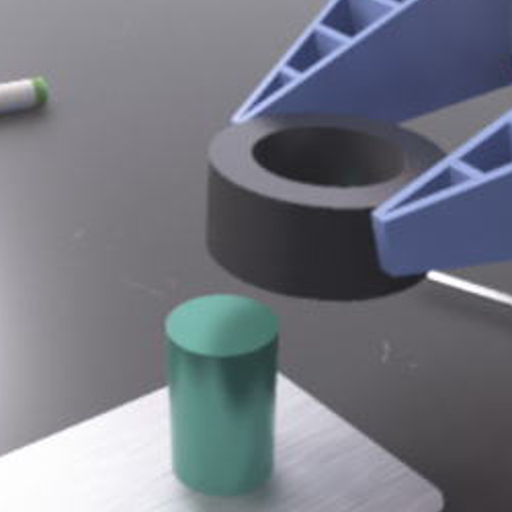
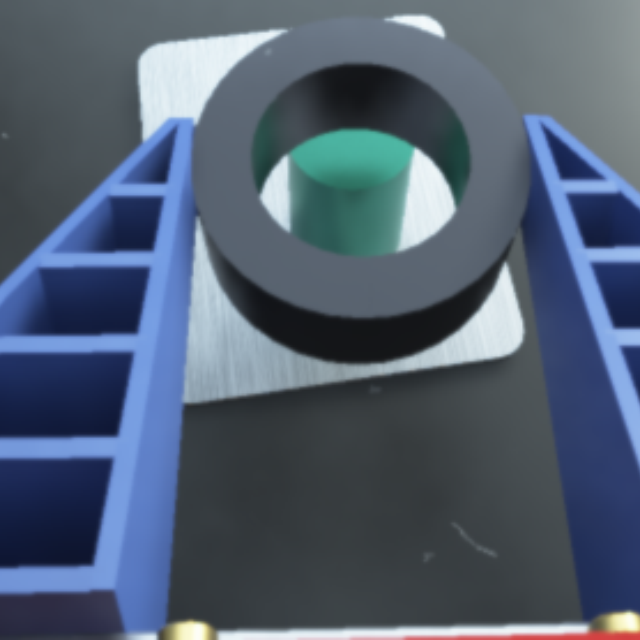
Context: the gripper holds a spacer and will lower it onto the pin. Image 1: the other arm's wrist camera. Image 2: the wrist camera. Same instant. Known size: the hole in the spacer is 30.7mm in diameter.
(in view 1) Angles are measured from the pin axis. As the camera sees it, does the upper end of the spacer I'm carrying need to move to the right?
No

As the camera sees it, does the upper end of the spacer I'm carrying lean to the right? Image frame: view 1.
Yes

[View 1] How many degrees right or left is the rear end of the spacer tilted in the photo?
2° right.

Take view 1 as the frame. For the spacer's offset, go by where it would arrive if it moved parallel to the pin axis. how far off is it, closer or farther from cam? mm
farther, 12.0 mm

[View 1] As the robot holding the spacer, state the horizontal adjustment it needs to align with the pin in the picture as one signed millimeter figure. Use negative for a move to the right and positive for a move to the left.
+19.7 mm
